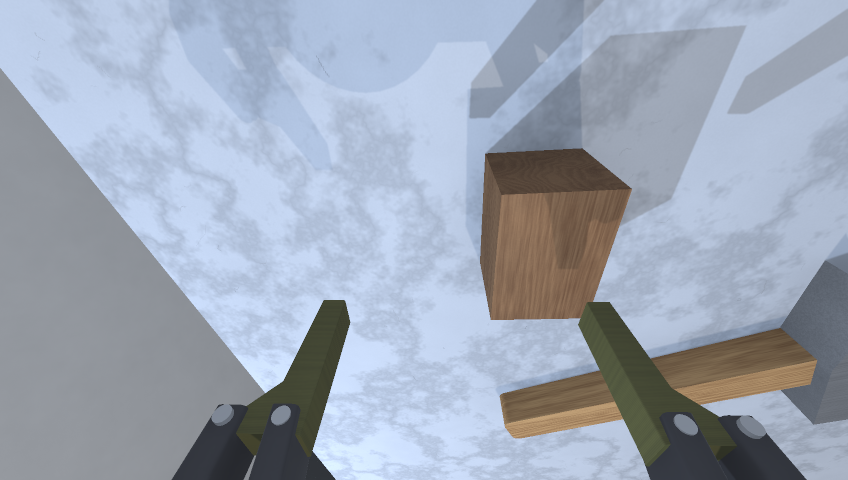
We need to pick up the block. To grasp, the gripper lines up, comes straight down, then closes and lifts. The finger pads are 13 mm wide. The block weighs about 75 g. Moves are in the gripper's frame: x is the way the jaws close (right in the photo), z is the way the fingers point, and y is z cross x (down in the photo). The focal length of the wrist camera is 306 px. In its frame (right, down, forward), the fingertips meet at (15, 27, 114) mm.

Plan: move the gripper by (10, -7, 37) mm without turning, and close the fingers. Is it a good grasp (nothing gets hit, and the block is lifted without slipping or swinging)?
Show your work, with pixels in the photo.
Open fingertips: (385, 241) and (576, 241)
Their height above the table: 26 mm
Way in: a finger hits the block at (600, 277).
Answer: No

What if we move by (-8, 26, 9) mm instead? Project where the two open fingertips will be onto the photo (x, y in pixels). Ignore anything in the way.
(345, 336) and (539, 338)

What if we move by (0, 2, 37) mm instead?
(366, 256) and (550, 256)

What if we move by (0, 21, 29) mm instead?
(368, 296) and (547, 297)

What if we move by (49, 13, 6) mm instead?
(473, 323) and (691, 325)
